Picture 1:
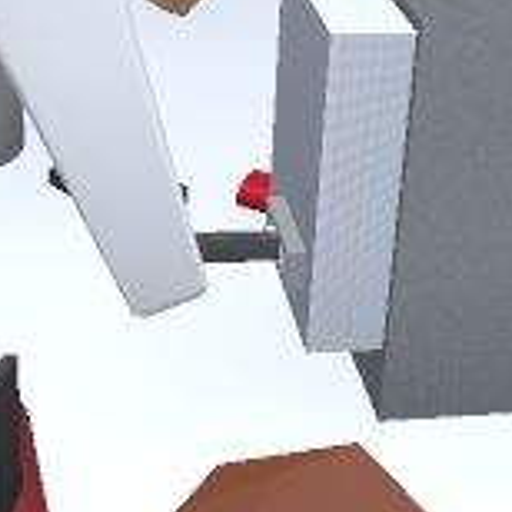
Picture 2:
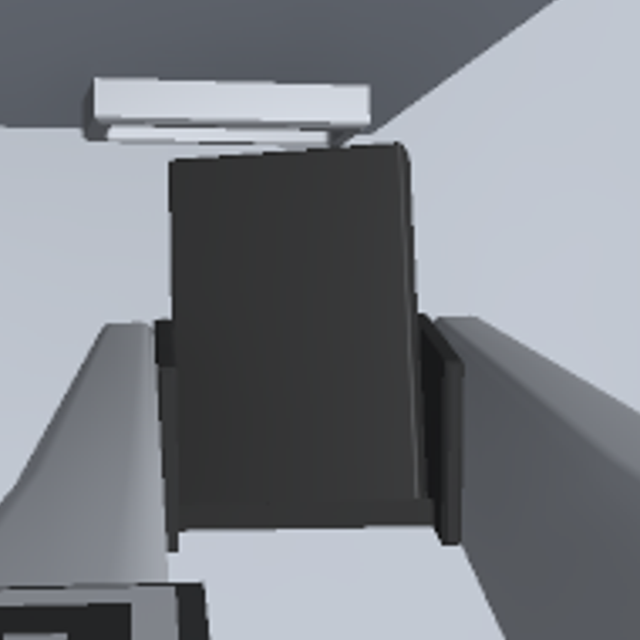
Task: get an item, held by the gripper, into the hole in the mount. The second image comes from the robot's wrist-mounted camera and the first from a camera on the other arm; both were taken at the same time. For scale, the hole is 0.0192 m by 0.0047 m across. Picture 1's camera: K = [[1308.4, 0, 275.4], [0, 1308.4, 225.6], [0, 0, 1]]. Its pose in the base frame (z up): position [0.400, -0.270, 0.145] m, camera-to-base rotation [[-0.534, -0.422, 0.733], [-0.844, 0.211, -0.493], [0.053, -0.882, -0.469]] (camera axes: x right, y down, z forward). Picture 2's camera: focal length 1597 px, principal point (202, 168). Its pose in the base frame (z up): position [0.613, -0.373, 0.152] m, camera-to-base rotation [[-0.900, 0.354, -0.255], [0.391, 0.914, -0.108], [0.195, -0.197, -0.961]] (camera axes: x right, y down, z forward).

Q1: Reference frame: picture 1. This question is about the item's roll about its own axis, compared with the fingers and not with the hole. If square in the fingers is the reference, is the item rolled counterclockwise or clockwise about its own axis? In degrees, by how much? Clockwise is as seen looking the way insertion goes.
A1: Counterclockwise, 17°
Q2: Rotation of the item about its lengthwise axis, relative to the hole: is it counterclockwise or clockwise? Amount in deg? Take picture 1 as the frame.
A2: Counterclockwise, 26°
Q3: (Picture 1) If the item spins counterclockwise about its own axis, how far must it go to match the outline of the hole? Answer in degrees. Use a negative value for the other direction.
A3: -26
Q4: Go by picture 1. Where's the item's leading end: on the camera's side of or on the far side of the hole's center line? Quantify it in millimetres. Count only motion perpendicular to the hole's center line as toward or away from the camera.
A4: Camera's side, 5 mm
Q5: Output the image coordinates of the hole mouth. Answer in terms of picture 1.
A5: (275, 242)
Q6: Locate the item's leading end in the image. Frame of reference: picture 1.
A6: (269, 244)
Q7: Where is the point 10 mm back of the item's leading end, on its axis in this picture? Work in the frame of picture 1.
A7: (214, 246)
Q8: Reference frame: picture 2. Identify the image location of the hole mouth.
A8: (224, 135)
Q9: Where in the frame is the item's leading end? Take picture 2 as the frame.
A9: (288, 155)
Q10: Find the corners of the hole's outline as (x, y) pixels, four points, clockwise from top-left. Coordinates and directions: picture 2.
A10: (111, 126), (346, 131), (331, 143), (103, 139)
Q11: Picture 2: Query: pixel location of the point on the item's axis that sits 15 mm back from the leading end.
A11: (295, 342)
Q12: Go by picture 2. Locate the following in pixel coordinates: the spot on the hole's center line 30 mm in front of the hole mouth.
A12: (234, 513)
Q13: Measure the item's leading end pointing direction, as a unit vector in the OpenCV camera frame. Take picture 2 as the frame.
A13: [-0.02, -0.98, 0.20]
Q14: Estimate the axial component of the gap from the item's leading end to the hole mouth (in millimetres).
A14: 2 mm
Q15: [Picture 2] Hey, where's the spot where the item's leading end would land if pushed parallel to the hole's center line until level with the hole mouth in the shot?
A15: (287, 131)
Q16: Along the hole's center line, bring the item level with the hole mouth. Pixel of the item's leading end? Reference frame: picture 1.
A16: (280, 244)
